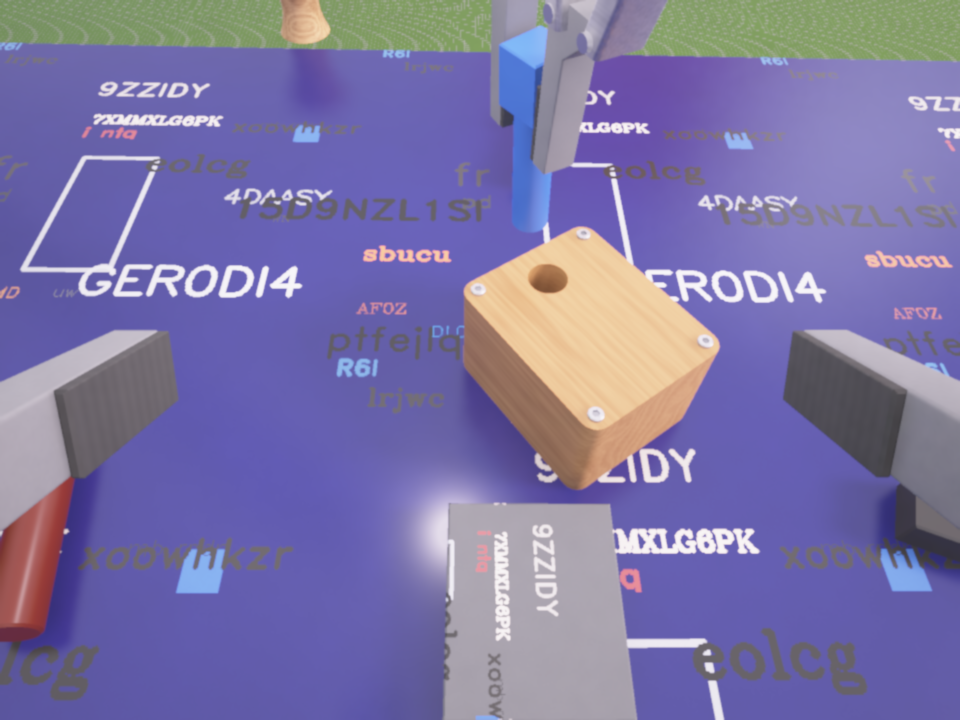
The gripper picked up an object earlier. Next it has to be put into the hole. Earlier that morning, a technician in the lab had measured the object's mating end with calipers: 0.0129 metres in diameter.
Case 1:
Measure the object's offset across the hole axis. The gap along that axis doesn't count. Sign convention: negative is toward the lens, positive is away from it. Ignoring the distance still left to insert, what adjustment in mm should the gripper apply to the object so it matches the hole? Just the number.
-5
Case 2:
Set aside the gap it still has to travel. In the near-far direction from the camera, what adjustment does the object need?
Move it nearer the camera.
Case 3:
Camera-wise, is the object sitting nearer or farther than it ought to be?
farther
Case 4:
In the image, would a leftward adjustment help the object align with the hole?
No
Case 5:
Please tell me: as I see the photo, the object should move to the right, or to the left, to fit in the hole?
To the right
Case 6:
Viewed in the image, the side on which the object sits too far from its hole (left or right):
Left
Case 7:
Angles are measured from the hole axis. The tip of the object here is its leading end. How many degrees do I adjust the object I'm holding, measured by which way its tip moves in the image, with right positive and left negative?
-3°
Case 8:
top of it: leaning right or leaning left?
left
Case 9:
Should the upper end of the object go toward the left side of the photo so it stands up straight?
No
